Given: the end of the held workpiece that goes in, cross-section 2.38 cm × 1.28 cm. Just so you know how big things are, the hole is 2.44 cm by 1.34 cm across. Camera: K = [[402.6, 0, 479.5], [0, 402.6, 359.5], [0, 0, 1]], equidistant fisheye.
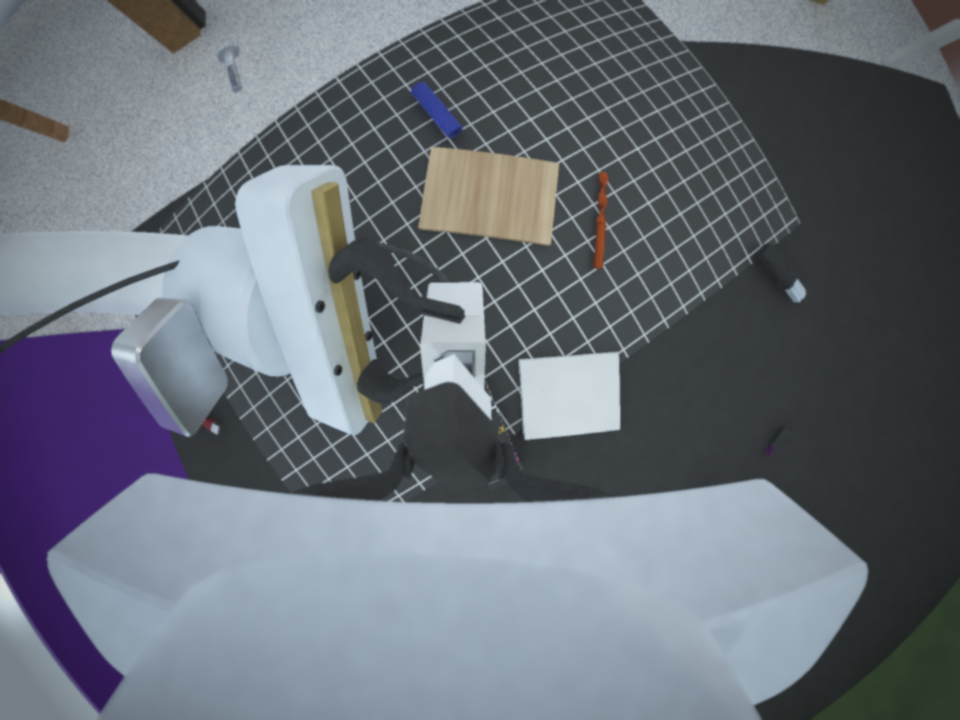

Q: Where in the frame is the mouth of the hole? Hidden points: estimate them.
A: (453, 377)
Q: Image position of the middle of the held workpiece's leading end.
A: (456, 383)
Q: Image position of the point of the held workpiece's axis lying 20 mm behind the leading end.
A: (454, 433)
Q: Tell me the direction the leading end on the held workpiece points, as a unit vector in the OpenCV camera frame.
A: [-0.01, -0.71, 0.70]
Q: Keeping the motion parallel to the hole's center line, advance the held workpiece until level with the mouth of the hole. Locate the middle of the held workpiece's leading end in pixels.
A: (456, 364)
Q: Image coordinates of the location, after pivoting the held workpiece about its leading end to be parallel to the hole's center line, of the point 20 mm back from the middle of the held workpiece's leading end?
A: (455, 432)
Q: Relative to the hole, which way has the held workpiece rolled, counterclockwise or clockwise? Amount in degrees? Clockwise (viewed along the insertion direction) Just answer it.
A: 30 deg counterclockwise
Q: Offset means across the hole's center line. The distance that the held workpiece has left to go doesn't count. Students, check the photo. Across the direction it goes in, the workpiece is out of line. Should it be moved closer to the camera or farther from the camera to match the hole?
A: Farther
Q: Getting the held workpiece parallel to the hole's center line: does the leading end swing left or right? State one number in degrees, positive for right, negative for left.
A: -1
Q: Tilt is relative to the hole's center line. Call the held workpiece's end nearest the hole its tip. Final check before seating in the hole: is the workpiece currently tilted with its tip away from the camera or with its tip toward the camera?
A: It is tilted with its tip 2° toward the camera.
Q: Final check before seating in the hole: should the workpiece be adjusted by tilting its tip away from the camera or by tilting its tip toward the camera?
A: It should be adjusted by tilting its tip 2° away from the camera.
